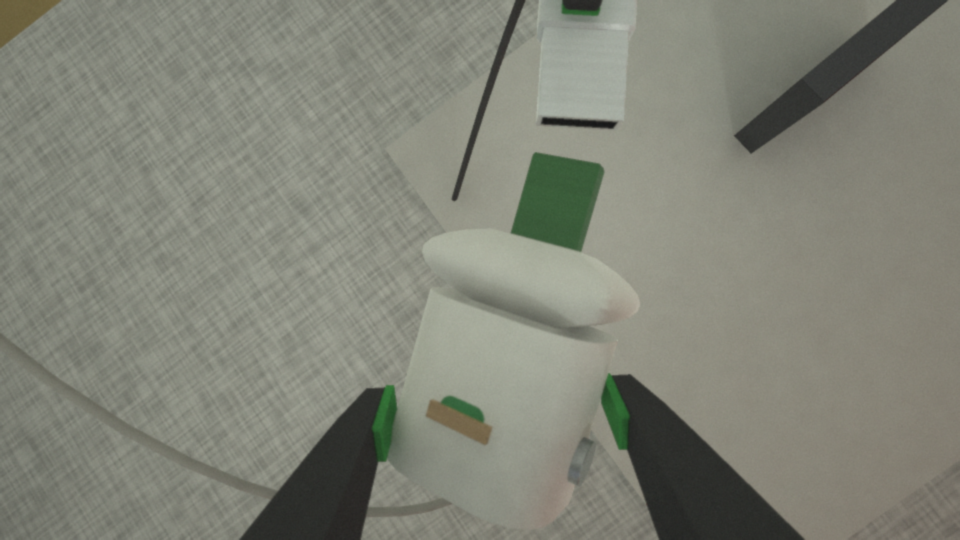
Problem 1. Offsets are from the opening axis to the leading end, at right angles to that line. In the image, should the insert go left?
No

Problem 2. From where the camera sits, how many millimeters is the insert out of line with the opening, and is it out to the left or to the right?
1.8 mm, to the left

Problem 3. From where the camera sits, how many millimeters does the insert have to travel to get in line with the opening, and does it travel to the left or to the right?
1.8 mm, to the right

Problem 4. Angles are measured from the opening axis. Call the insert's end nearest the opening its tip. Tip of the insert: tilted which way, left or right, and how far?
12.3° to the right

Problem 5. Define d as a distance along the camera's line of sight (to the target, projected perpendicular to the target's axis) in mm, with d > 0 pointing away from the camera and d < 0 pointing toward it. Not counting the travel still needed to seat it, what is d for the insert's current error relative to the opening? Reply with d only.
-4.5

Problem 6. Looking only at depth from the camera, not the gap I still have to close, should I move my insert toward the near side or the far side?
Toward the far side.

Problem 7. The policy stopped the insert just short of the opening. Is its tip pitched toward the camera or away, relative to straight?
Its tip is pitched toward the camera.

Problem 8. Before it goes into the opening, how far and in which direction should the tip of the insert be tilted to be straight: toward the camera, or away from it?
3.8° away from the camera
